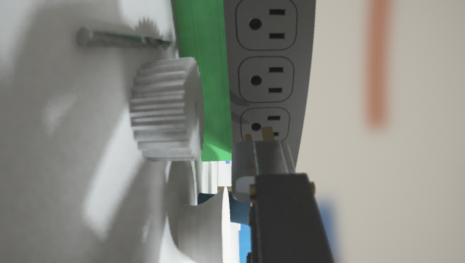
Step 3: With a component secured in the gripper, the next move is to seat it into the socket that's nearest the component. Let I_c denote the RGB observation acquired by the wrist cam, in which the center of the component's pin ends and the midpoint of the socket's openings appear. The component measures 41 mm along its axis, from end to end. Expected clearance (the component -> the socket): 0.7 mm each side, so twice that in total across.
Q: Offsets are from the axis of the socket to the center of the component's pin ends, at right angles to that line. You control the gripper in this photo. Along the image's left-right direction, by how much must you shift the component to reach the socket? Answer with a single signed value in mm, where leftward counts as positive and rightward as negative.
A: -5 mm
